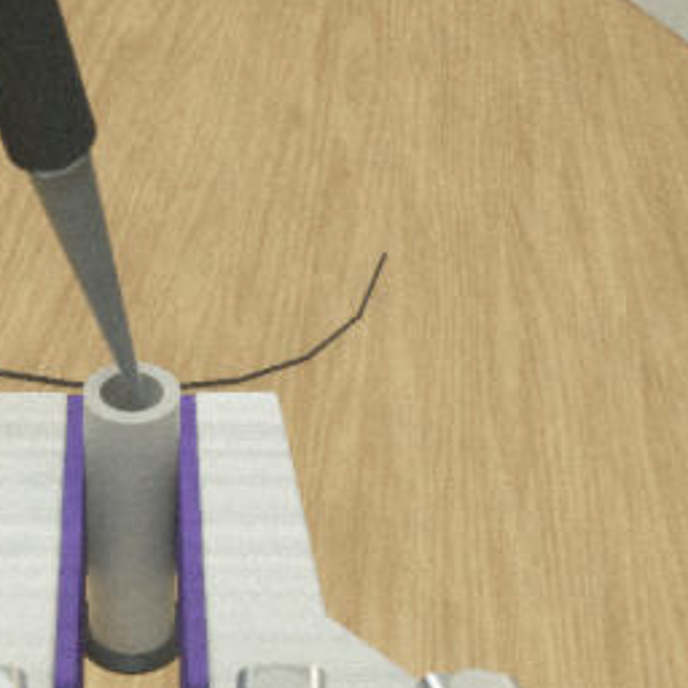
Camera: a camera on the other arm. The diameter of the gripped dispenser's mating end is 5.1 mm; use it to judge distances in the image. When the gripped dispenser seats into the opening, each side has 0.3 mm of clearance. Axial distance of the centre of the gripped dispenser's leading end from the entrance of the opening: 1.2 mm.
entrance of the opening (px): (131, 391)
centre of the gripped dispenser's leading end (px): (138, 398)
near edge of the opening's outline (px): (131, 412)
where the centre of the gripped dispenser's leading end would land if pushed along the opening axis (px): (138, 408)
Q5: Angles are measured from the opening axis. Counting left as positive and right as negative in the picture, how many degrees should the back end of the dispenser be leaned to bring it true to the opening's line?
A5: -12°
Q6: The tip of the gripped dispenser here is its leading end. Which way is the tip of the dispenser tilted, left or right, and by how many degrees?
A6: Right, 12 degrees
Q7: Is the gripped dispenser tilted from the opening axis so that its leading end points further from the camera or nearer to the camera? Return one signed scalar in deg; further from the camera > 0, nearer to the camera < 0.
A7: 13
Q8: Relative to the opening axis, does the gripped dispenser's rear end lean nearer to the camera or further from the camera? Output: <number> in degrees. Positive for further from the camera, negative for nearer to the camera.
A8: -13
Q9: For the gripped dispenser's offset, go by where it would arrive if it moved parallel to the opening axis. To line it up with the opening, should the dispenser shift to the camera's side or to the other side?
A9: the other side
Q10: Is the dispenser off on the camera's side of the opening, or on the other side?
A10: the camera's side
